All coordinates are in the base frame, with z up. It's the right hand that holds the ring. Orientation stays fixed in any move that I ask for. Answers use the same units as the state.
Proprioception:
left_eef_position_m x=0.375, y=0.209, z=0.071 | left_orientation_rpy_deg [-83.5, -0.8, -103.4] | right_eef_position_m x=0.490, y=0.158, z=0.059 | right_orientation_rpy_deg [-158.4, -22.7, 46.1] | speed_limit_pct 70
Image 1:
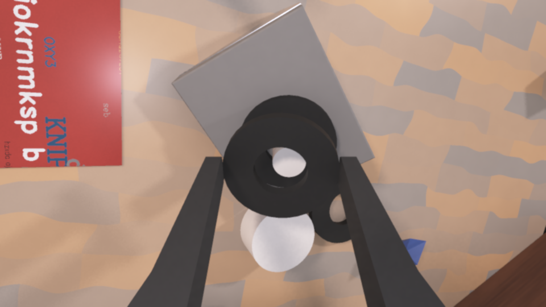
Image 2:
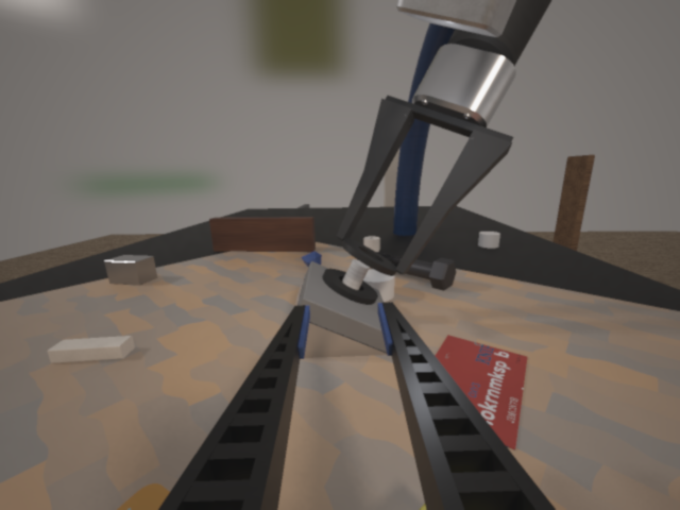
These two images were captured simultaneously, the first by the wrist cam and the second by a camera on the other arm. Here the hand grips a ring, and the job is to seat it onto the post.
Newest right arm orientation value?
[-158.4, -22.7, 46.1]
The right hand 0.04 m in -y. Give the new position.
x=0.490, y=0.118, z=0.059
